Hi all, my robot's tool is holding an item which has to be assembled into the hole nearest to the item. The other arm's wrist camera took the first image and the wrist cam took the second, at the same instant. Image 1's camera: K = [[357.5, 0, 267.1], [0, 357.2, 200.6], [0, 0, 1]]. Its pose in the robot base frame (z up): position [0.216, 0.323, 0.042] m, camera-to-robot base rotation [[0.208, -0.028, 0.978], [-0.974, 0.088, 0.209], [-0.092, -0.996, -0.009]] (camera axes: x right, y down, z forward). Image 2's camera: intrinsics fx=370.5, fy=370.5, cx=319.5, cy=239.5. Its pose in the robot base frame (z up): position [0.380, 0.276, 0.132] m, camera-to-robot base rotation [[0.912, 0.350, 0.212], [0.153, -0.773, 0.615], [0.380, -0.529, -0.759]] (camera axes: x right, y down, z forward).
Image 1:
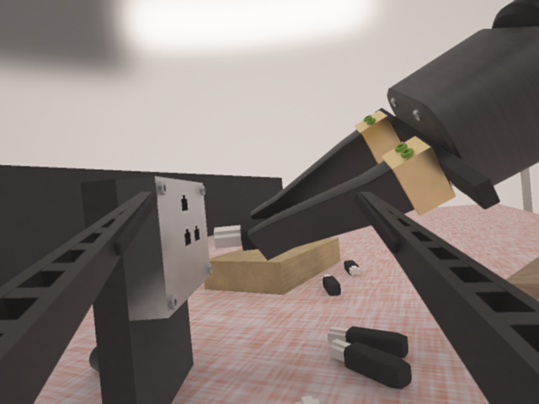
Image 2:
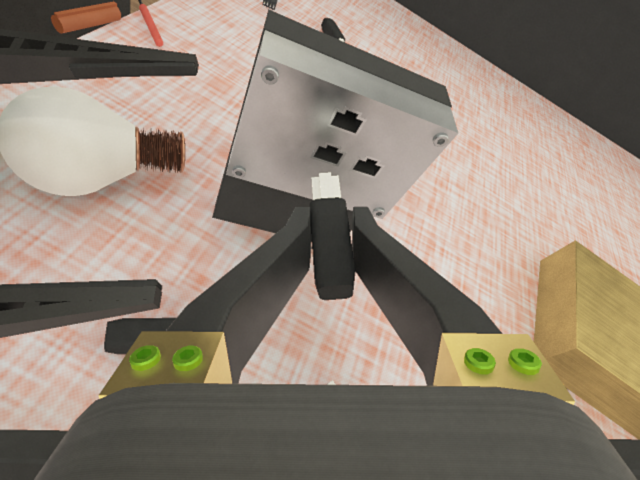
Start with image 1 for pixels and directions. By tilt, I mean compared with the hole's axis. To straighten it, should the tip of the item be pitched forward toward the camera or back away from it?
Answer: The tip should be pitched back away from the camera.
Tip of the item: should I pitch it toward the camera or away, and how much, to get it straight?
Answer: Away, 5°
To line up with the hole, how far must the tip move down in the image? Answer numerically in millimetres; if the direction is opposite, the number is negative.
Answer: -1
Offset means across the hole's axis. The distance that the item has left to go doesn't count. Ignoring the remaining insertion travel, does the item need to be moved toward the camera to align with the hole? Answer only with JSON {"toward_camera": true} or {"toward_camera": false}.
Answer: {"toward_camera": false}
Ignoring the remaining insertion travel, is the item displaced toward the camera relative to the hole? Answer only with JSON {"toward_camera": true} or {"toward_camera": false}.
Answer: {"toward_camera": true}
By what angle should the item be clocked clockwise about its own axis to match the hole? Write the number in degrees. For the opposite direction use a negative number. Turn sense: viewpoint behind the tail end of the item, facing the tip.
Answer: 24
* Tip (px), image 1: (215, 238)
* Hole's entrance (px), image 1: (187, 238)
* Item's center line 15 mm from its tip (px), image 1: (241, 235)
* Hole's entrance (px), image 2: (328, 155)
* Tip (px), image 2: (325, 181)
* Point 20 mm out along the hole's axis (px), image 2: (328, 186)
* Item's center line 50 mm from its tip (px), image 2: (335, 282)
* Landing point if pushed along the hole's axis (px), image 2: (325, 156)
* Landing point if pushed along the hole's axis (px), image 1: (187, 240)
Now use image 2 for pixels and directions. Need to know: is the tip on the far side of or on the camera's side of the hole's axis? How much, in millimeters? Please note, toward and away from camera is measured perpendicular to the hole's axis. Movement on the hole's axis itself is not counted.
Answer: Far side, 1 mm
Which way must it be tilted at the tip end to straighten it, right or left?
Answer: right
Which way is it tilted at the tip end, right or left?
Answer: left
